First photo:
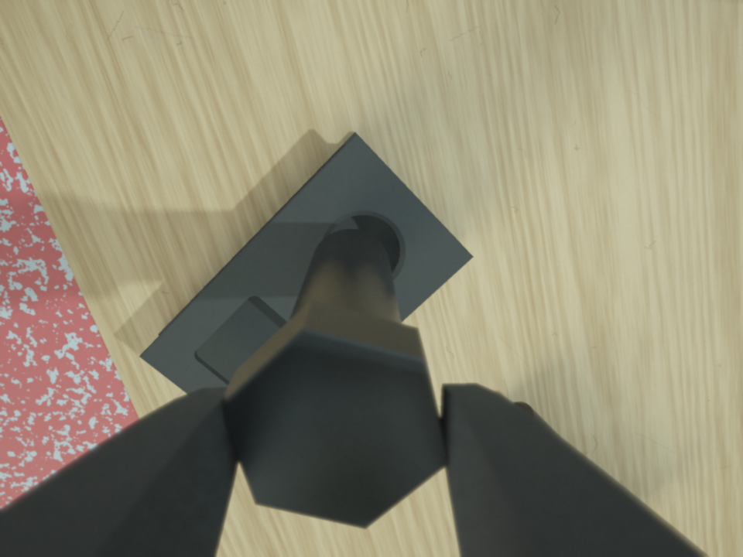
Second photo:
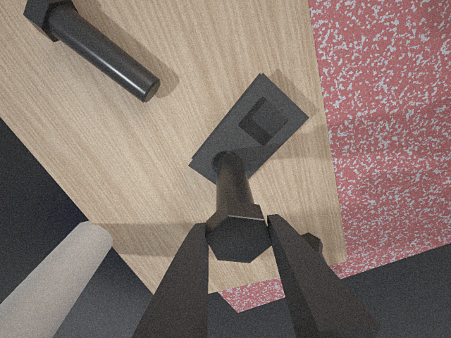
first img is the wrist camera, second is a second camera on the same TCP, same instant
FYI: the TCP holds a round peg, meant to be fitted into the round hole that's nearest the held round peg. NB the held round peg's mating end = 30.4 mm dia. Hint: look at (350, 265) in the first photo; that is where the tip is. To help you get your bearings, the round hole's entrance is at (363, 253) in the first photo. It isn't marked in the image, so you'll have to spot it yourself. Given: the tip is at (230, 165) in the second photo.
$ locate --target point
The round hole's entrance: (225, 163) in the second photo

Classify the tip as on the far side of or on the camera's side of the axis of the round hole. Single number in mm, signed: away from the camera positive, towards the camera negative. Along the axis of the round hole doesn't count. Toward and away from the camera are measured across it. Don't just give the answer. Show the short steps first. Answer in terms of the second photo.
The second photo: tip at (230, 165), round hole at (225, 163)
The first photo: tip at (350, 265), round hole at (363, 253)
Let g be the gap along the axis, d the offset away from the second photo's camera, and s the offset to the right in the second photo
s ≈ 5.0 mm
In the second photo it looks 1.3 mm out along the axis: 0.42 g + 0.91 d - 0.02 s = 1.3
In the first photo it looks 4.3 mm out along the axis: 0.26 g - 0.94 d - 0.22 s = 4.3
Solving: g = 9.9 mm, d = -3.0 mm
=> -3.0
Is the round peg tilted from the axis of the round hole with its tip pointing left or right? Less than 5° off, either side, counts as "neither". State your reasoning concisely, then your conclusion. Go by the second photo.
Tip at (230, 165)
50 mm back along its center line: (233, 188)
If it were straight, that would be at (231, 188)
The difference has a component of 1.9 px right
At about 1.1 px/mm, that's 1.9 / 1.1 = 1.7 mm
Its back end leans asin(1.7 / 50) = 2° that way, so its tip points left
=> neither
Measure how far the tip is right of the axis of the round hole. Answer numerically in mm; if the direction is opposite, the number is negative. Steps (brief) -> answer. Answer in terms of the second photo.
Tip at (230, 165), round hole at (225, 163)
Gap along the axis ≈ 9.8 mm
Pushed straight in, it lands at (230, 161)
Its miss has a component of 4.2 px right
Scale that way ≈ 0.84 px/mm
Offset = 4.2 / 0.84 = 5.0 mm
=> 5.0
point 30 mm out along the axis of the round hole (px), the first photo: (366, 274)
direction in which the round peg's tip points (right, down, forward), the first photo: [-0.02, -0.30, 0.95]
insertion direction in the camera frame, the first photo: [-0.05, -0.30, 0.95]
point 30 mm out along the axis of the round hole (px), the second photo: (225, 175)
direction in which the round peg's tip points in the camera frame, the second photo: [-0.03, -0.42, 0.91]
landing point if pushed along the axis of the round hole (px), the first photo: (350, 259)
